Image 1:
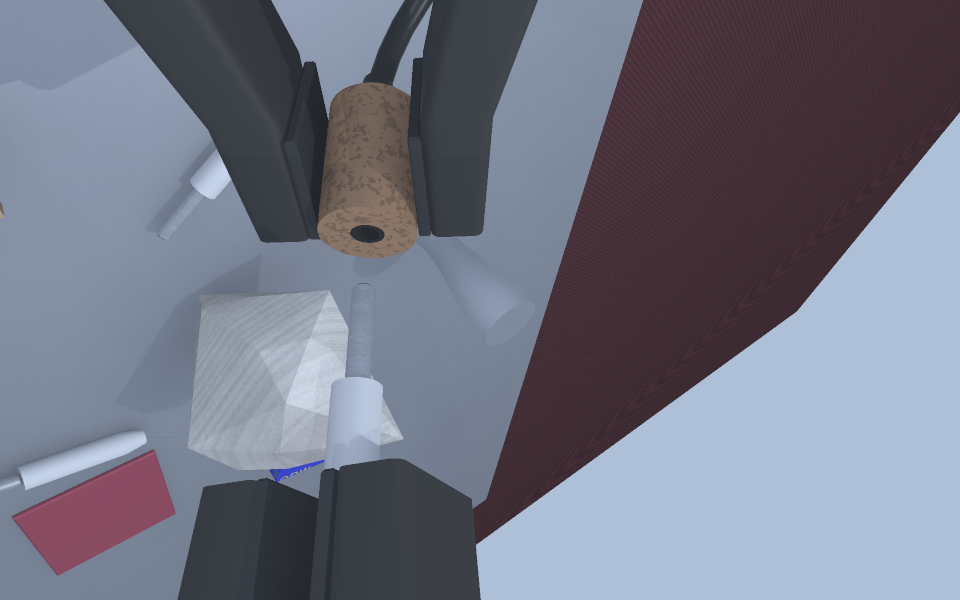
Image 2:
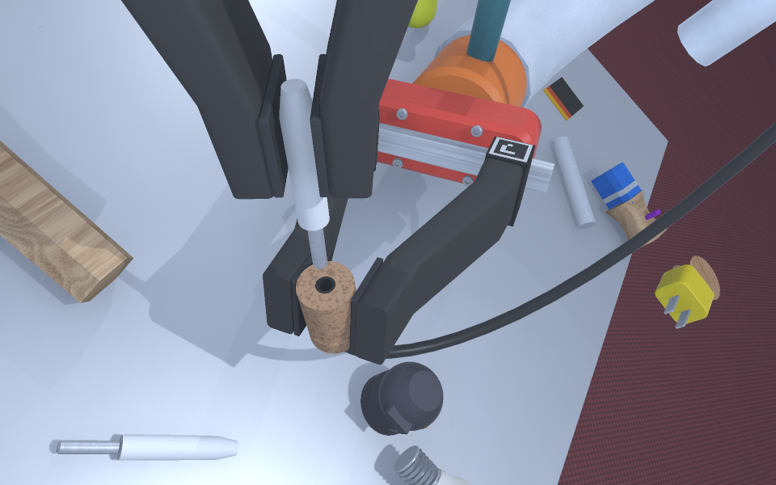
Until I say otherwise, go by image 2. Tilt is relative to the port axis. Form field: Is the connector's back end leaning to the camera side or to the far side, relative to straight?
The back end leans 3° to the far side.
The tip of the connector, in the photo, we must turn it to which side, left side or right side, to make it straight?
right
